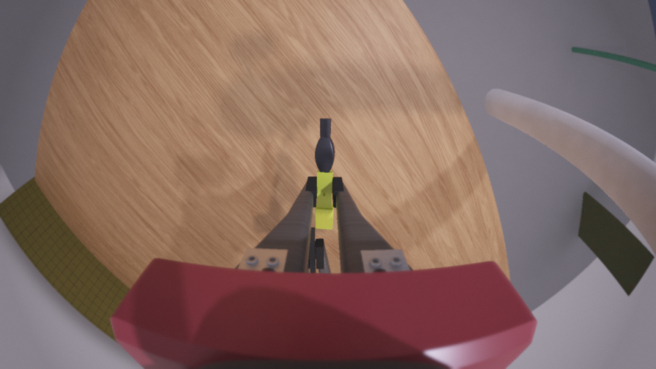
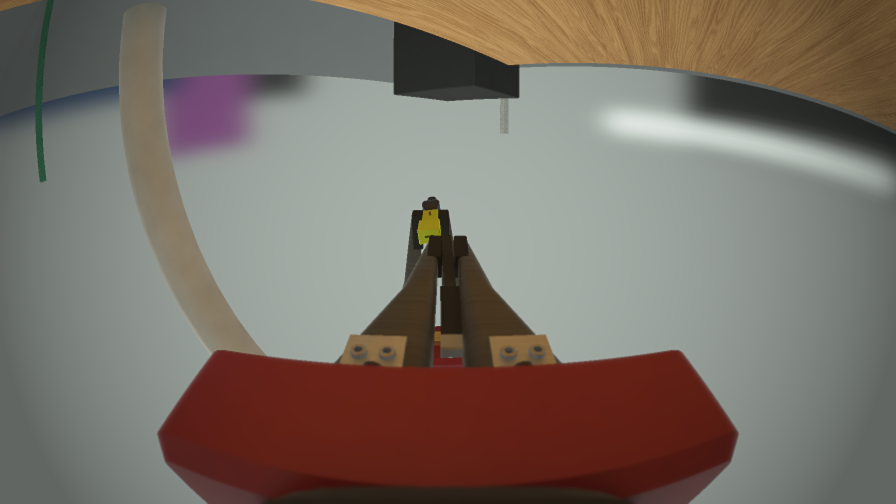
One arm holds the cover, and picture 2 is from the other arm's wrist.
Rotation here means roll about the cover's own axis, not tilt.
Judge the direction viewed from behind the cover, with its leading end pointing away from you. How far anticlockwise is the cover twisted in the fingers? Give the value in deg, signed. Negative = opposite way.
-6
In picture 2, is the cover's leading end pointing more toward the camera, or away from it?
toward
